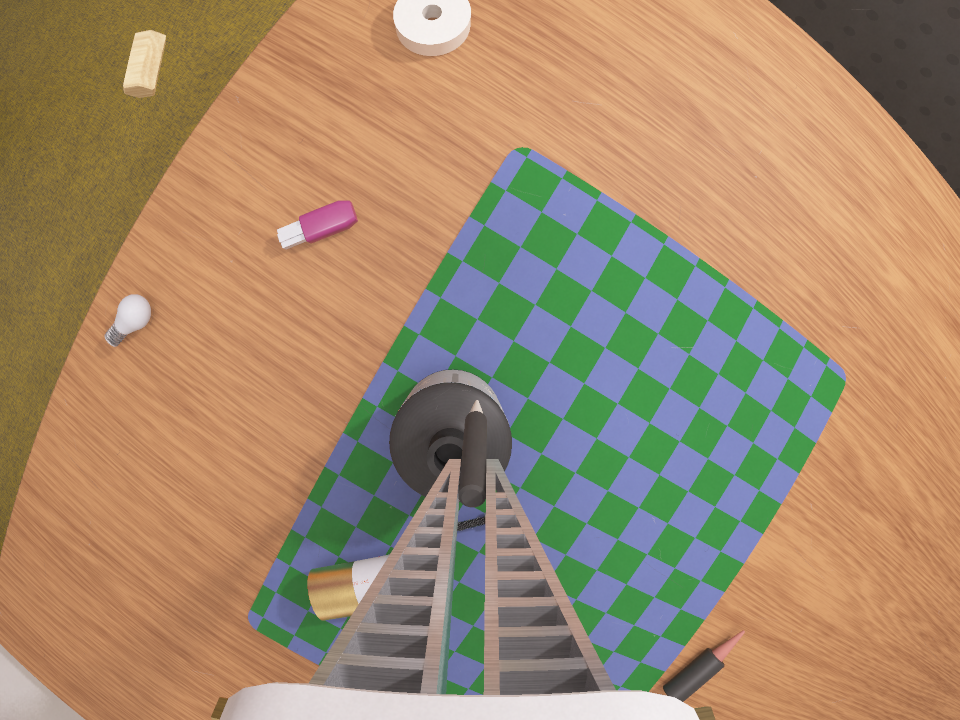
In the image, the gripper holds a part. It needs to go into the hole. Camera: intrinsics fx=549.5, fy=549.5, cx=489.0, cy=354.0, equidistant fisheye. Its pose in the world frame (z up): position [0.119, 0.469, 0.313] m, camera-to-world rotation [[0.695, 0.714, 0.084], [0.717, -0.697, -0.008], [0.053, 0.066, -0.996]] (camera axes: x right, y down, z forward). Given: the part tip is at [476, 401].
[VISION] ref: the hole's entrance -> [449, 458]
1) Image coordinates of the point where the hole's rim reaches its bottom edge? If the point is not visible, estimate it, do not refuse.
[449, 473]
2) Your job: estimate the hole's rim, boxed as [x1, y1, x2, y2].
[433, 443, 465, 473]
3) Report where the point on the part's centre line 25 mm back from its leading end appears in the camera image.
[475, 430]
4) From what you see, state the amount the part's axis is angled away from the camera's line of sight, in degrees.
24
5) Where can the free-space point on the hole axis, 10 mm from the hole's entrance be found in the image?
[449, 465]
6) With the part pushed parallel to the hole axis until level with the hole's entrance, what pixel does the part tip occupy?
[476, 400]
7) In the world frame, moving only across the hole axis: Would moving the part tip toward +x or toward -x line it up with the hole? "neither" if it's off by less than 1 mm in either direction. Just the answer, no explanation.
+x
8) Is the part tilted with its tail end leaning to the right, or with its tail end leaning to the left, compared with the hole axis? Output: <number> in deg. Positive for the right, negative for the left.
-3
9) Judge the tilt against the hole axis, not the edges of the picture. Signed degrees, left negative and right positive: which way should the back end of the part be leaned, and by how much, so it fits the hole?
+3°
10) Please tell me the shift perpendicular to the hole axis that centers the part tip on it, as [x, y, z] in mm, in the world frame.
[9.4, -24.9, 0.0]
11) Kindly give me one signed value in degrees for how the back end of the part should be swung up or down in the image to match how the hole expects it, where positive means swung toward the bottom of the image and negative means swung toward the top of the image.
-16°
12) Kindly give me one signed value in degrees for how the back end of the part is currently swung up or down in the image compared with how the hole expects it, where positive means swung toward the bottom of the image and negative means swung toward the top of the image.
+16°
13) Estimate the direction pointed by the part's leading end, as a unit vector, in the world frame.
[-0.16, 0.22, -0.96]
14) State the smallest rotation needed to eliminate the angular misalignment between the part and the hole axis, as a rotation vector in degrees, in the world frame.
[-13, -9, 0]
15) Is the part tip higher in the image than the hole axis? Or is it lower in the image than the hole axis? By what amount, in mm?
24.1 mm higher
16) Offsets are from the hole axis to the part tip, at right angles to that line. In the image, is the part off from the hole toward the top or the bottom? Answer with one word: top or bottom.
top
